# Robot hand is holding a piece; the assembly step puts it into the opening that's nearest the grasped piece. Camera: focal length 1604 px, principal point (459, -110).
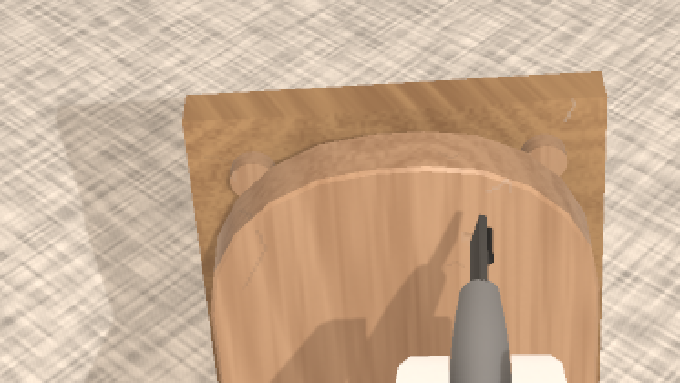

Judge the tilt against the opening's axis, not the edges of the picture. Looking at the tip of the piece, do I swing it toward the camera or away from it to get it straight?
Away
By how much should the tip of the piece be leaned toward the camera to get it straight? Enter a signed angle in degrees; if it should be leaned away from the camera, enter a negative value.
-7°
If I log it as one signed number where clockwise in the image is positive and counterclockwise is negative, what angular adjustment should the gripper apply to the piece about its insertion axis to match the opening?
-13°
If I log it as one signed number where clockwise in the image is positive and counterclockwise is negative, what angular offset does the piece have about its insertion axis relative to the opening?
13°
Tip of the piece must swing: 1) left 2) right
1
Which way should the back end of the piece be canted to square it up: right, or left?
It should be canted right.
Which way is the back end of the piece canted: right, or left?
It's canted left.
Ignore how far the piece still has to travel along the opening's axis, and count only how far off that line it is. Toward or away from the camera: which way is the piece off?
Toward the camera
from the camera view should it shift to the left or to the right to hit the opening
to the right
